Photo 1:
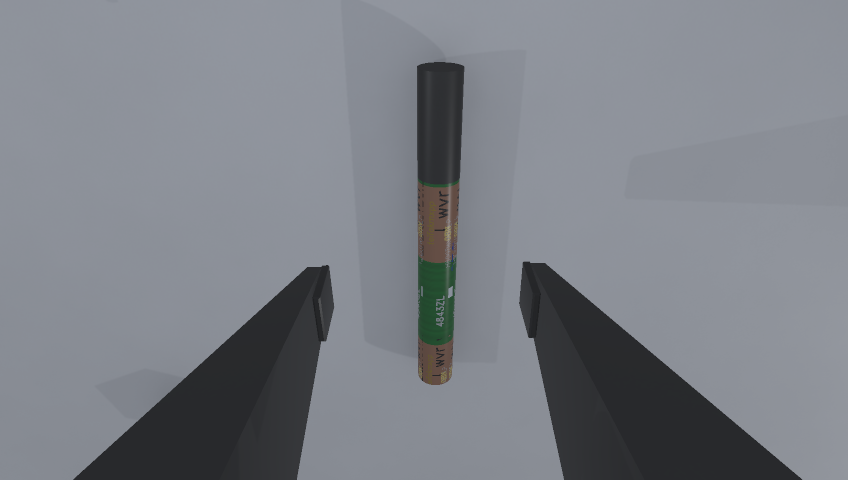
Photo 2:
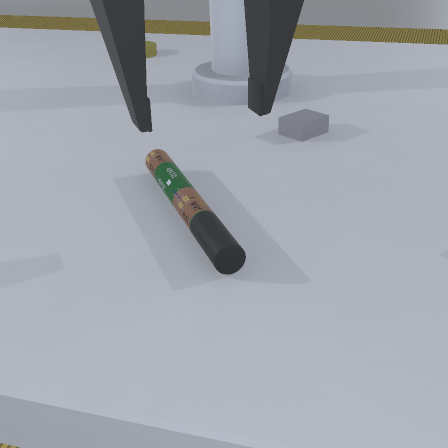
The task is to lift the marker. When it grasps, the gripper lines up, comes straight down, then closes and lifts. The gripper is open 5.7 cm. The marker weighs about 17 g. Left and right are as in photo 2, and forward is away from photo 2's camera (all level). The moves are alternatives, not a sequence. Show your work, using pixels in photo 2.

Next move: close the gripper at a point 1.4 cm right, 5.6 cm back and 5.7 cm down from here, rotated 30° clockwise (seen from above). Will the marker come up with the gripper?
Open fingertips: (175, 266) and (293, 274)
Their height above the table: 0.5 cm
Way in: clear.
The fingers overlap it by 1.1 cm from their tips.
They meet a corner or a slope.
That's too steep for friction to hold.
Answer: No

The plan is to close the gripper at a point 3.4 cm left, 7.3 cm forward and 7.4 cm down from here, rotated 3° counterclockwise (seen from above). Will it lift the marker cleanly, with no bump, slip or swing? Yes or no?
Open fingertips: (116, 202) and (198, 186)
Their height above the table: -1.3 cm
Way in: a finger hits the table at (114, 189).
Answer: No

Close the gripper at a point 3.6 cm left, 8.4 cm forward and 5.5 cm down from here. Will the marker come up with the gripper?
Open fingertips: (112, 168) and (196, 155)
Their height above the table: 0.6 cm
Way in: clear.
The fingers overlap it by 1.0 cm from their tips.
Width at the pads: 1.5 cm
Once gripped, the pads press on it head-on.
Weight: about 17 g
Center of mass: (188, 202), 7.0 cm horizontally from the middle of where it's gripped
The pads can hold that.
Answer: Yes.

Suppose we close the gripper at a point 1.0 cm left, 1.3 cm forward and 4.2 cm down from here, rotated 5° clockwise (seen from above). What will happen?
Open fingertips: (136, 191) and (236, 178)
Their height above the table: 2.0 cm
Way in: clear.
Between the pads: nothing. They close 0.4 cm short of it.
Answer: The fingers miss it, and close on air.

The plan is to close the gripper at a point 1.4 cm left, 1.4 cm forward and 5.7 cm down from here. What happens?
Open fingertips: (134, 216) and (229, 199)
Their height above the table: 0.5 cm
Way in: clear.
The fingers overlap it by 1.1 cm from their tips.
Width at the pads: 1.5 cm
Once gripped, the pads press on it head-on.
Weight: about 17 g
Center of mass: (188, 202), 0.1 cm horizontally from the middle of where it's gripped
The pads can hold that.
Answer: It's held firmly, and lifts cleanly.
